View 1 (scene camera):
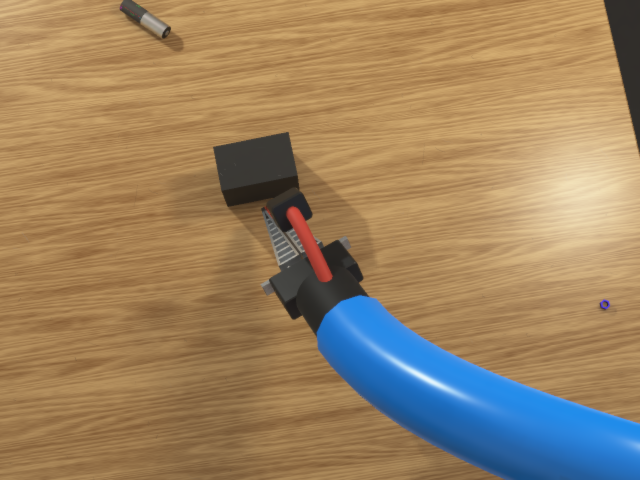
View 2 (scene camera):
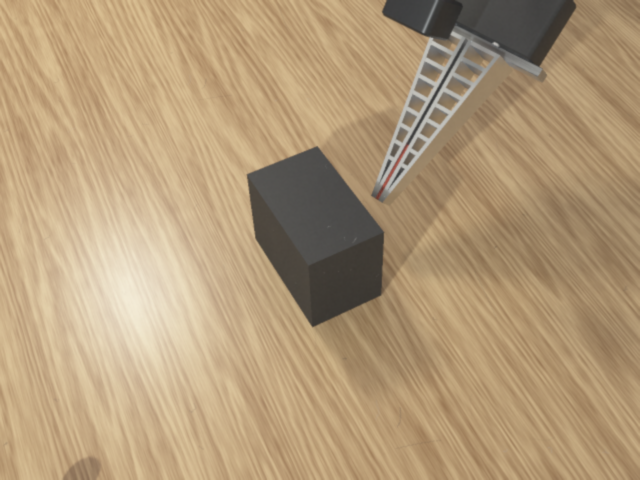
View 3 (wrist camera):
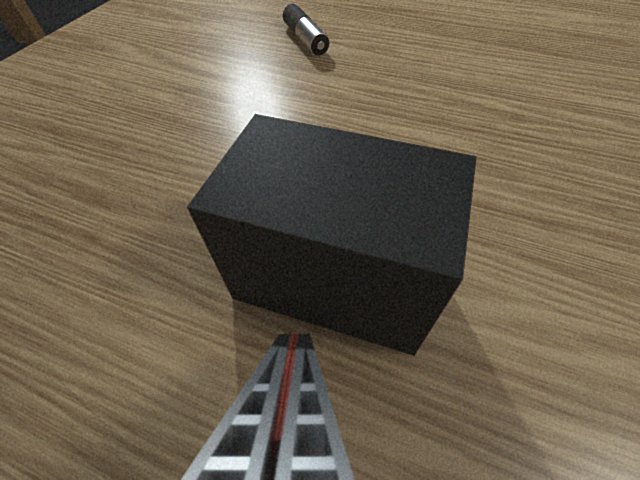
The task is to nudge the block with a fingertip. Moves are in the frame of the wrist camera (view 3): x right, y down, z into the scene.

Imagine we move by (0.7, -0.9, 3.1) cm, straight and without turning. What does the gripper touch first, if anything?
The block
